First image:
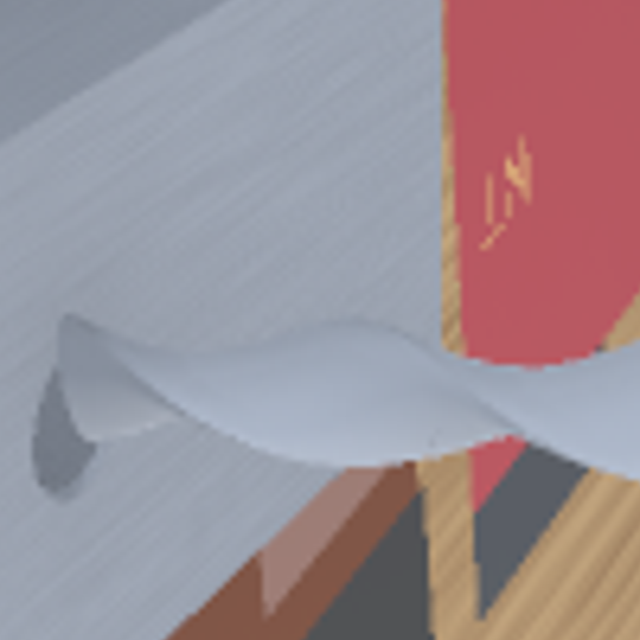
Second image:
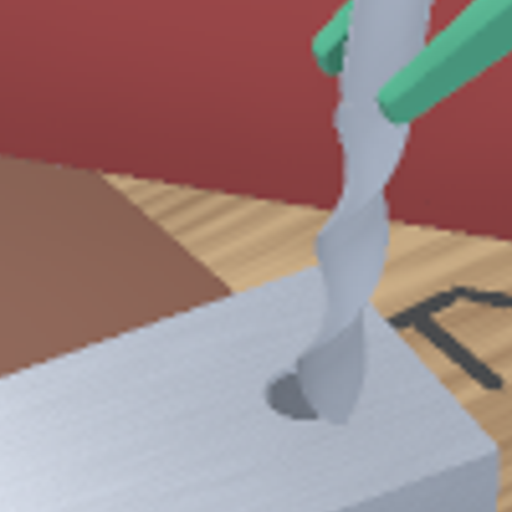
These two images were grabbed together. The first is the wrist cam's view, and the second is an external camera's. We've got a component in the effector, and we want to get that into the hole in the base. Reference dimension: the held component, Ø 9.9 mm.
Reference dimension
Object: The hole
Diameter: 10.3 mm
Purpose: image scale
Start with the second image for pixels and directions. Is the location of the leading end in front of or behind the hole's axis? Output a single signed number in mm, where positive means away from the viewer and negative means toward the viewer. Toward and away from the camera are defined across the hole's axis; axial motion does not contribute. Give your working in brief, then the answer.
The second image: leading end at (324, 401), hole at (304, 392)
The first image: leading end at (80, 377), hole at (77, 419)
Let g be the gap along the axis, d the offset away from the second image's camera, and s the offset to the right in the second image
s ≈ 2.8 mm
In the second image it looks -1.2 mm out along the axis: 0.75 g + 0.66 d = -1.2
In the first image it looks -2.8 mm across the axis (down is positive): 1.0 d + 0.01 s = -2.8
Solving: g = 0.9 mm, d = -2.8 mm
Final answer: -2.8

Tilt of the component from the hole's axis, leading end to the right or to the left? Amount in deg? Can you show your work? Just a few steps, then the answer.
Leading end at (324, 401)
50 mm back along its center line: (366, 152)
If it were straight, that would be at (329, 117)
The difference has a component of 37.6 px to the right
At about 7.58 px/mm, that's 37.6 / 7.58 = 5.0 mm
Its rear end leans asin(5.0 / 50) = 6° that way, so its leading end points to the left
Final answer: 6° left

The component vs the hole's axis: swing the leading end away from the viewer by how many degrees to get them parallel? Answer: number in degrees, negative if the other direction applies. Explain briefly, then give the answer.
If it were straight, the component would be seen about 49° from end-on
It's seen about 42° from end-on
Its rear end leans 49 - 42 = 7° toward the viewer, so its leading end points away from the viewer
Final answer: -7
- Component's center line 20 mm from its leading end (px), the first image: (339, 391)
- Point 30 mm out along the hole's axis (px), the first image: (476, 504)
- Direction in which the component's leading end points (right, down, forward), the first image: [-0.94, -0.02, 0.35]
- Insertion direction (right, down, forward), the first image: [-0.95, -0.16, 0.28]
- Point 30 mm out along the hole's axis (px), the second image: (307, 226)
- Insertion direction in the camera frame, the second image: [0.03, 0.72, 0.69]
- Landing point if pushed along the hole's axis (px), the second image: (324, 406)
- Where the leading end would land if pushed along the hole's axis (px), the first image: (68, 375)
